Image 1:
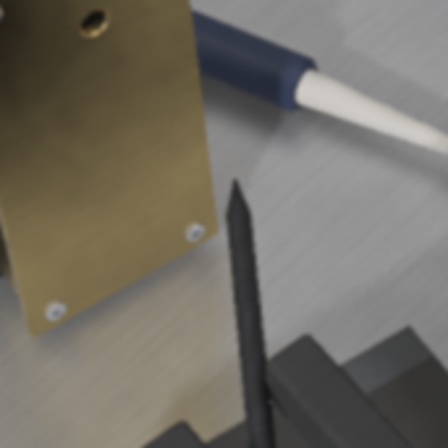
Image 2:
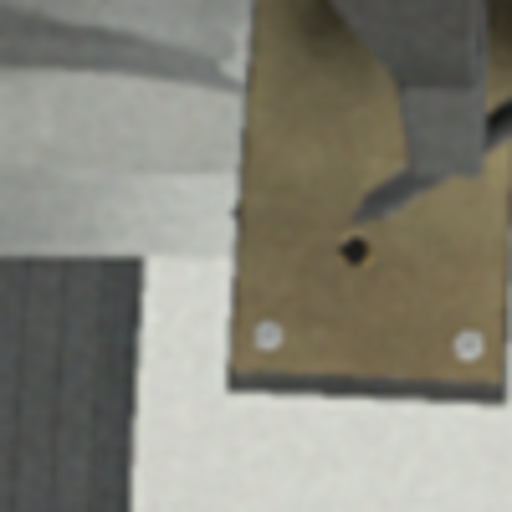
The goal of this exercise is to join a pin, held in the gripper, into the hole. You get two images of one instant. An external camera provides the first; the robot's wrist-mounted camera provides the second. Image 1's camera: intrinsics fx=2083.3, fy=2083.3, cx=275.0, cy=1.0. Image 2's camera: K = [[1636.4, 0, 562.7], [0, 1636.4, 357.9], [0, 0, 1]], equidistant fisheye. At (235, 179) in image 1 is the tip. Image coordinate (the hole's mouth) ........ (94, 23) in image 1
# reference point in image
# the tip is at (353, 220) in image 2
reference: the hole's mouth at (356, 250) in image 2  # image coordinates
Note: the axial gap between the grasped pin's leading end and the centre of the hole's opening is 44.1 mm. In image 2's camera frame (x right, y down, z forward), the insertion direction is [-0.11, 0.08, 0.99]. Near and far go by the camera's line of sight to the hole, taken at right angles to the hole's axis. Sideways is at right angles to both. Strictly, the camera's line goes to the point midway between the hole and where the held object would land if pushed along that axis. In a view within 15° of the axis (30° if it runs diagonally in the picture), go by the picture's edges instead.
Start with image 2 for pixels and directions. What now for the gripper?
Tilt the pin's rear end 29° to the left and 10° toward the bottom of the picture, pivoting on its tip. Move the pin 2.5 mm toward the top of the picture. Then slide it straight in.
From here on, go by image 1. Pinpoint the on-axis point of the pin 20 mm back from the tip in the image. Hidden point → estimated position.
(246, 297)
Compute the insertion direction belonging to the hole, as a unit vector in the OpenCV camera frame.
[-0.56, -0.58, 0.60]
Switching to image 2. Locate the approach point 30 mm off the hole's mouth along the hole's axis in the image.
(353, 219)
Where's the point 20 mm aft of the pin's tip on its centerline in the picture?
(433, 168)
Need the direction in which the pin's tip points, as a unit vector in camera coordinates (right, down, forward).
[-0.57, 0.24, 0.78]
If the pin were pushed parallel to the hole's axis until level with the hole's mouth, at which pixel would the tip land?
(357, 265)
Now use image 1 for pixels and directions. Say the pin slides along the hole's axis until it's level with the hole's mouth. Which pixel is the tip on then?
(91, 13)
